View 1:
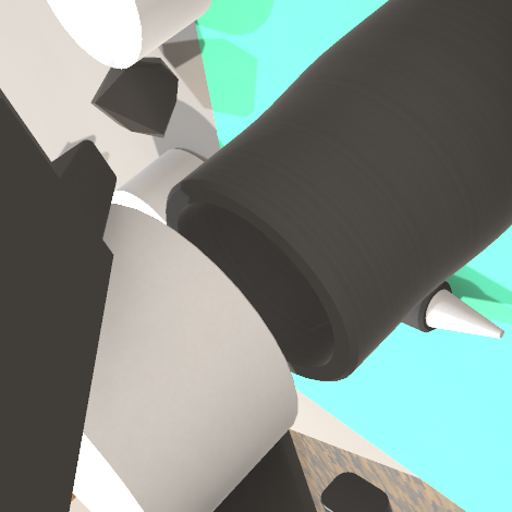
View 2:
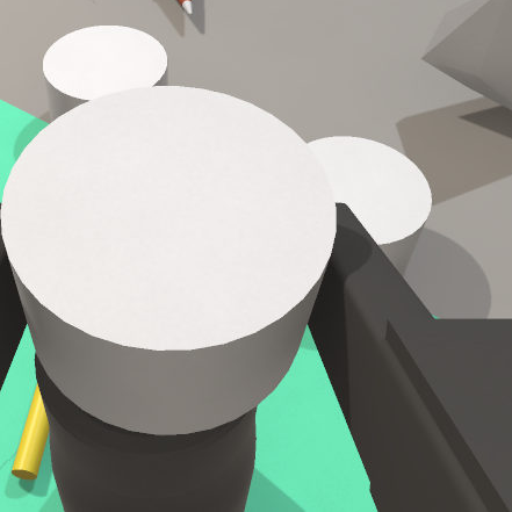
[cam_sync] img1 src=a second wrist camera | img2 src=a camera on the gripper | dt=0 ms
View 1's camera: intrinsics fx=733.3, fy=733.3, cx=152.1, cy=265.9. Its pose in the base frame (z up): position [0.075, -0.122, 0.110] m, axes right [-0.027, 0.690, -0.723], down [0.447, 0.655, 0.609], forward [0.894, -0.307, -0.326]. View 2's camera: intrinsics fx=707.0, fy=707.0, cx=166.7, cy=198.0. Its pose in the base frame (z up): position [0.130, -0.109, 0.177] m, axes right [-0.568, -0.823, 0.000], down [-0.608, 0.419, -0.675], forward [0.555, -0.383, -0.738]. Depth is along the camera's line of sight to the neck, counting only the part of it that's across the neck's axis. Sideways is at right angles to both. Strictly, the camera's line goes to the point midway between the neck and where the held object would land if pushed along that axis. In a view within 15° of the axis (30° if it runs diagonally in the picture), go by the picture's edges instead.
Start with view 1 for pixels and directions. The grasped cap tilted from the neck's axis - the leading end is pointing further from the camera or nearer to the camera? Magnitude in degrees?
Further, 4°

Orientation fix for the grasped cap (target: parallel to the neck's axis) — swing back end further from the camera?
Yes

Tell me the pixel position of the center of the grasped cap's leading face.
(182, 322)

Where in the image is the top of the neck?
(250, 287)

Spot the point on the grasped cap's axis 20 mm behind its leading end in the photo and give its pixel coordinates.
(95, 402)

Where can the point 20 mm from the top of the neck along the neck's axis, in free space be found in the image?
(167, 362)

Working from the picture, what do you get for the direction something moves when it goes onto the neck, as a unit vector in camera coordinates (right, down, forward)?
[0.72, -0.61, 0.33]

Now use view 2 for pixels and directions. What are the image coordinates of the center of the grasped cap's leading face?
(166, 300)

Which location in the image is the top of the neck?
(150, 345)

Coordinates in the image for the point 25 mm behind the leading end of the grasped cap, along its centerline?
(168, 214)

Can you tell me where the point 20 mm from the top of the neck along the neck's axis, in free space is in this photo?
(148, 284)

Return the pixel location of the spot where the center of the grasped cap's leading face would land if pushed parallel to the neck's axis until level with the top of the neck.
(166, 340)

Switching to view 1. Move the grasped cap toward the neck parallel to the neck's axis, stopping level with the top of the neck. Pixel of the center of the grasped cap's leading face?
(238, 273)

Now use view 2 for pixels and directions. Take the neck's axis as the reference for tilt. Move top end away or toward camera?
away

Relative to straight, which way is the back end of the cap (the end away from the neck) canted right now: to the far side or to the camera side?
Camera side
